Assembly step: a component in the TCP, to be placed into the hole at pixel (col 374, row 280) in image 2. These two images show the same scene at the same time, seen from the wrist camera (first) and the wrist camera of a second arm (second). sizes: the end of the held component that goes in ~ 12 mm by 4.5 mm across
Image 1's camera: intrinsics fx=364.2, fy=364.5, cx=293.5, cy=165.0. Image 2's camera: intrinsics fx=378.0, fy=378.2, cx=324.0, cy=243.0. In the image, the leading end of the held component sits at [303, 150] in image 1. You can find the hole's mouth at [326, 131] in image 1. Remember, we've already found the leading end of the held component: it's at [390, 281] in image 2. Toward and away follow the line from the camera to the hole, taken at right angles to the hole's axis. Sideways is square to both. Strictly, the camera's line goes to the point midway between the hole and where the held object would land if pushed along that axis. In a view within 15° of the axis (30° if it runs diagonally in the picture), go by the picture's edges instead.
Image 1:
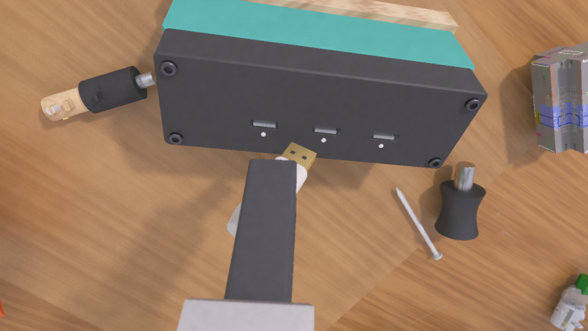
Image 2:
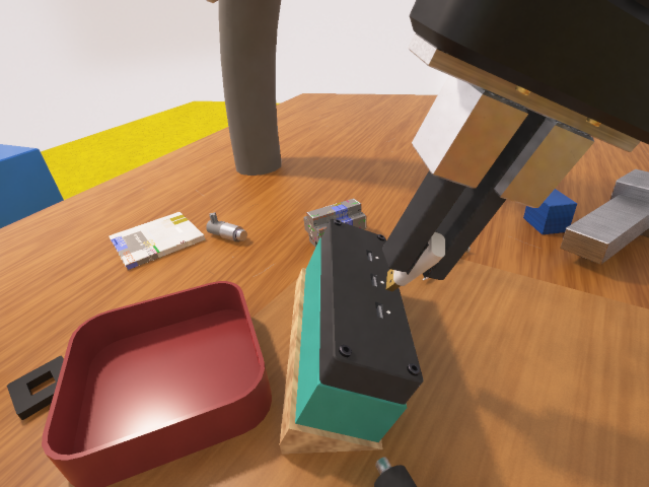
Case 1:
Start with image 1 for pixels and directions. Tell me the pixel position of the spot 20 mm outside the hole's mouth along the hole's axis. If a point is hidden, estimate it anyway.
[330, 164]

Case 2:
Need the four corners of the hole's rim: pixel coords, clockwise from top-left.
[313, 125], [341, 128], [338, 136], [311, 134]

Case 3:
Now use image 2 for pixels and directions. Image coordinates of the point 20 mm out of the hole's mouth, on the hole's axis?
[389, 255]

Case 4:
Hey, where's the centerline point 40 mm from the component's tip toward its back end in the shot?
[428, 252]

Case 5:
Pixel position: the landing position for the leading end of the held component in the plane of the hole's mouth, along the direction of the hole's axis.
[383, 292]

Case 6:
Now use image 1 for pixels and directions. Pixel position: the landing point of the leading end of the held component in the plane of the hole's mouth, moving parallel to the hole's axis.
[302, 136]

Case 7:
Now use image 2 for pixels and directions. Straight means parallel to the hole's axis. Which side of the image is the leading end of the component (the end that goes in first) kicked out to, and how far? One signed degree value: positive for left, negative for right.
12°

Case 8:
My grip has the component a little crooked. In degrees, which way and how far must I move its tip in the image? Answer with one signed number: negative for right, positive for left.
-12°

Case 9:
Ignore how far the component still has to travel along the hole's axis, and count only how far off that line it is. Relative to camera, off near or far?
Near

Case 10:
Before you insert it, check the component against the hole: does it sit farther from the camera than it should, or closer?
Closer

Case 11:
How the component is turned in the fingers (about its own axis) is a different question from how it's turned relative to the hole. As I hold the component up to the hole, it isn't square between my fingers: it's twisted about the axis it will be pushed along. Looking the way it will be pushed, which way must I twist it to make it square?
Counterclockwise

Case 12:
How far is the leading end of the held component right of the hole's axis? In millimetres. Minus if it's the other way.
8.3

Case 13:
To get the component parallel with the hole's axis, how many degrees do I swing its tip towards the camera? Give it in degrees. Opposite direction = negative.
25

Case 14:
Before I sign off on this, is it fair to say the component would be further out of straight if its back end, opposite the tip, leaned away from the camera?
No
